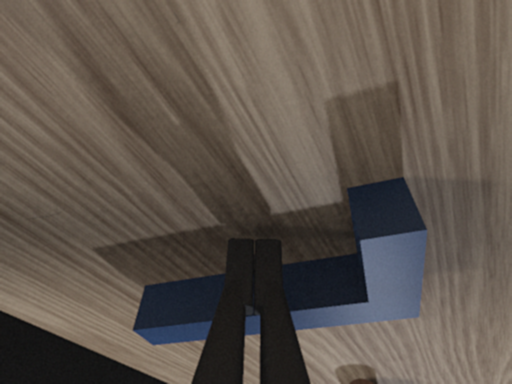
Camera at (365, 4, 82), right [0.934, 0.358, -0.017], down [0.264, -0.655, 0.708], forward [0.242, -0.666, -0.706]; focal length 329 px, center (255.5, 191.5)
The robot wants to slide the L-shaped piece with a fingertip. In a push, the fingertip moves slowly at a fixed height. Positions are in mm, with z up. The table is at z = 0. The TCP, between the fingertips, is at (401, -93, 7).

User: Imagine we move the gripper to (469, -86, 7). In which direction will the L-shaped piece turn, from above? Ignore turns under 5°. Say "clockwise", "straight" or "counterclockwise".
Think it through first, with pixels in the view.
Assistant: The push goes from (254, 244) to (414, 271).
In the view, it goes mostly right.
The center of mass is at (292, 288). Projected to the push's height, it's at (291, 278).
The push's line passes above the center of mass.
Pushing right, above the center of mass, turns it clockwise.
Answer: clockwise

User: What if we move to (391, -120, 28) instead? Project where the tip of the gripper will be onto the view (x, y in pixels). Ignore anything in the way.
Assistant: (206, 324)

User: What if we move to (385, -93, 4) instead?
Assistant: (215, 229)
